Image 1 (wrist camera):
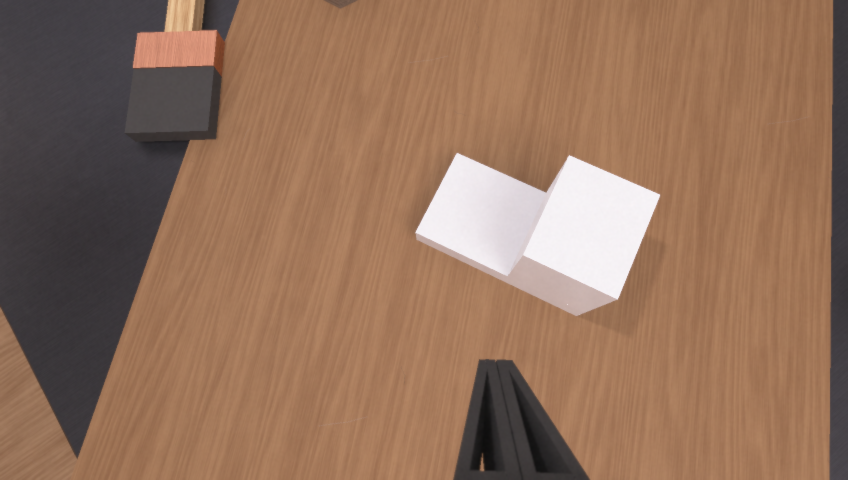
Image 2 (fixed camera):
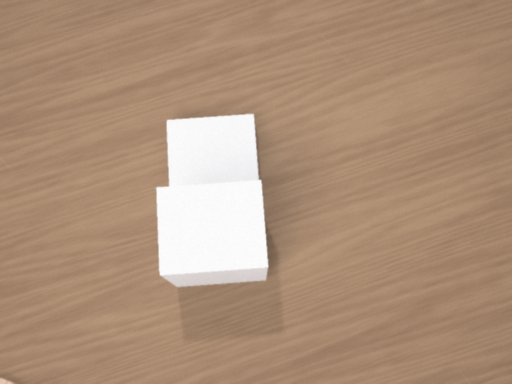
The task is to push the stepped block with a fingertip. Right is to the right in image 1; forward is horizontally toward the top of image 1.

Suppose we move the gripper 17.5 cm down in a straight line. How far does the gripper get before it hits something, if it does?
All the way
